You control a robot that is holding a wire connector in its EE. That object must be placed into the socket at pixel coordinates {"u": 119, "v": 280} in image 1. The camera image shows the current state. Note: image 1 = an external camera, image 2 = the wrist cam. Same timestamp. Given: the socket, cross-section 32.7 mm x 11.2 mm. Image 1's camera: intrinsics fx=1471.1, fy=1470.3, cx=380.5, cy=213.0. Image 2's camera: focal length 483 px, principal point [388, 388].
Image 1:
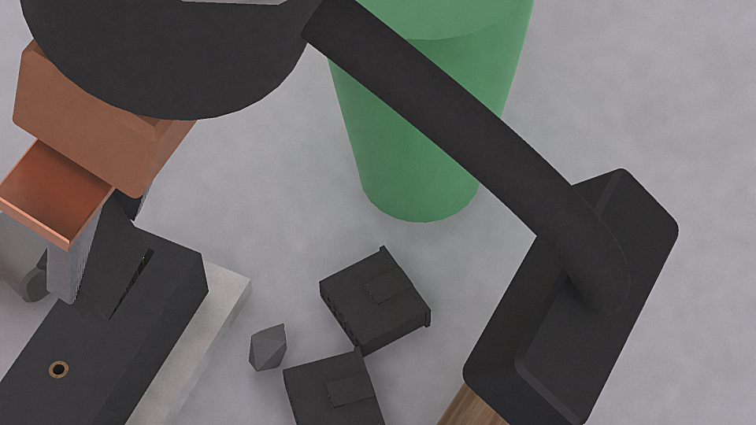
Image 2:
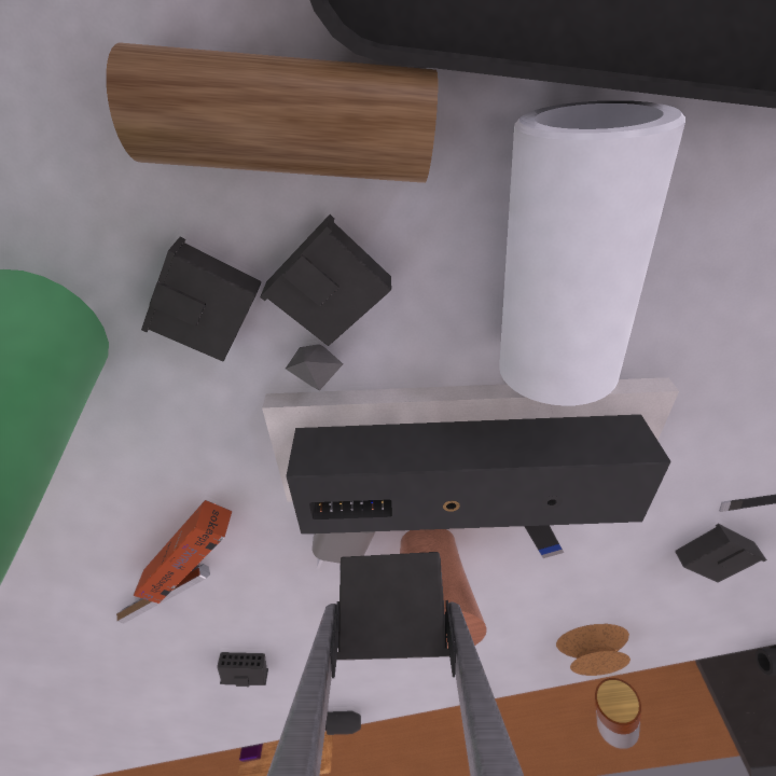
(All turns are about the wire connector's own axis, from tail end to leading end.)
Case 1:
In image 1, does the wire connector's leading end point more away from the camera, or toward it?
Away
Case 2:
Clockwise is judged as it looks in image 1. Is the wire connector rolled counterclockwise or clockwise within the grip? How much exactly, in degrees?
7 degrees counterclockwise
